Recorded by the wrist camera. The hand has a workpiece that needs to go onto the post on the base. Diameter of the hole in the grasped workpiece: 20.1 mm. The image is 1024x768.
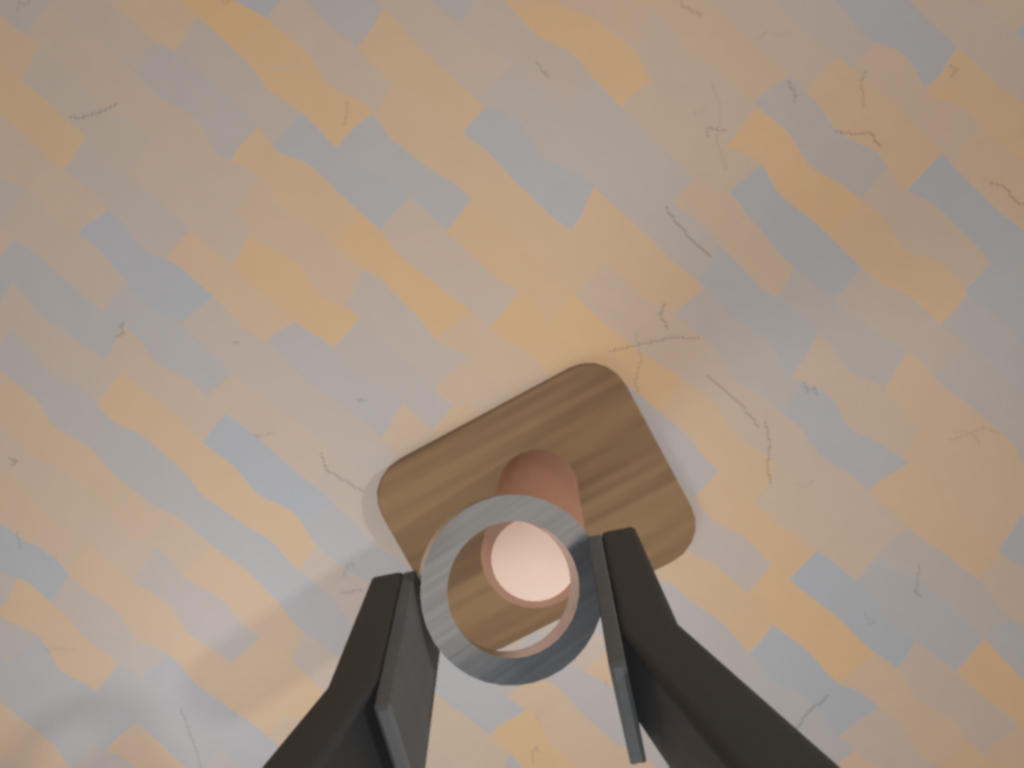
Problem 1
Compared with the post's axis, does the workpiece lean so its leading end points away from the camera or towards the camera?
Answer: Away

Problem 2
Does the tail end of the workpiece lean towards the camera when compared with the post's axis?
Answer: Yes

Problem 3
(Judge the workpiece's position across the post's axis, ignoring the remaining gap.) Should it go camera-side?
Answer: No.

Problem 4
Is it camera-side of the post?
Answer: Yes.

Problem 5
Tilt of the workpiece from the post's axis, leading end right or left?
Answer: Left

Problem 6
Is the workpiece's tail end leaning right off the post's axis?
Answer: Yes

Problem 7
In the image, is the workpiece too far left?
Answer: Yes

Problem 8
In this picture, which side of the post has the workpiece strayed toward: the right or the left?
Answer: It has strayed toward the left.
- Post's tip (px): x=534, y=559
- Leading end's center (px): x=507, y=584
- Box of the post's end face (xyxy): [491, 517, 577, 600]
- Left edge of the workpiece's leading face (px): x=418, y=577
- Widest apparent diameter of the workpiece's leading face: 183 px
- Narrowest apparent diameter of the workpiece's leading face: 175 px
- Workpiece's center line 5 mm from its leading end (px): x=513, y=588
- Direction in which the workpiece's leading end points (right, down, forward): [-0.17, 0.11, 0.98]
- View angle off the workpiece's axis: 12 degrees
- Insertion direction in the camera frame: [0.04, -0.10, 0.99]
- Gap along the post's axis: 20.4 mm
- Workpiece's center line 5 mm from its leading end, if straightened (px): x=506, y=595
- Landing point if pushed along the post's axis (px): x=512, y=547
